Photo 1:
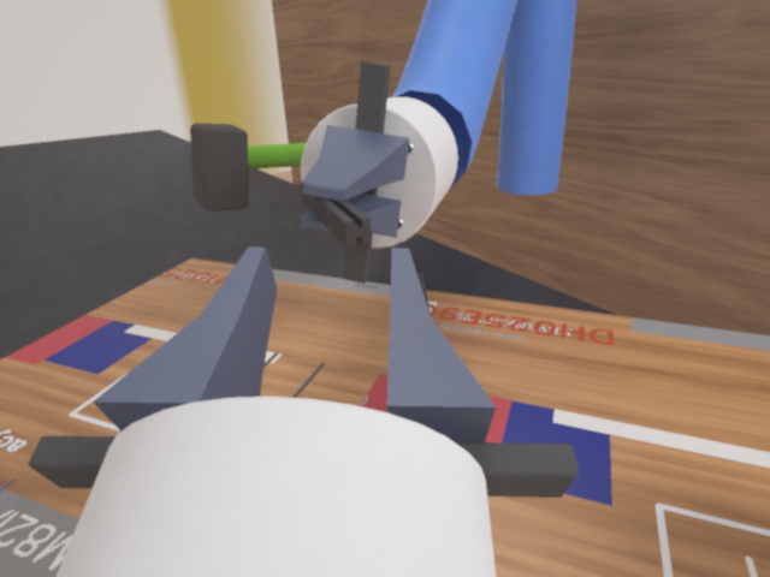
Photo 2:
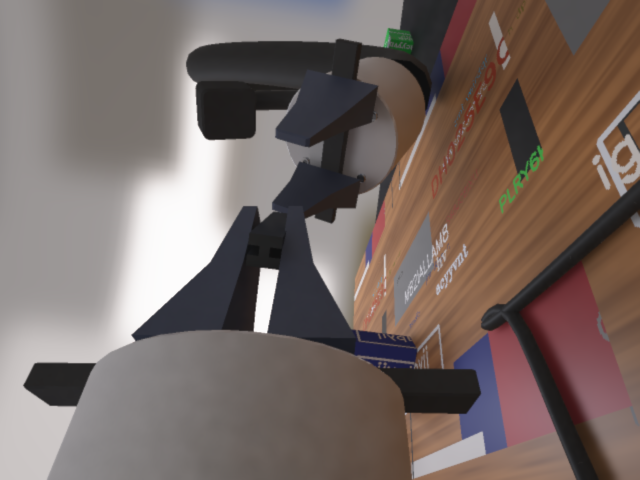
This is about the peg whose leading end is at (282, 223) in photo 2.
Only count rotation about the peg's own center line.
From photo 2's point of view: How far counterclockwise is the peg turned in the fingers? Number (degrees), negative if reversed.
-8
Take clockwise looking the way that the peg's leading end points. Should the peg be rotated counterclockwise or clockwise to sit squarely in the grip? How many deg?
Counterclockwise, 8 degrees
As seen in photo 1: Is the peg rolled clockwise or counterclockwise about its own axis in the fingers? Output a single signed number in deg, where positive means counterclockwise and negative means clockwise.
8
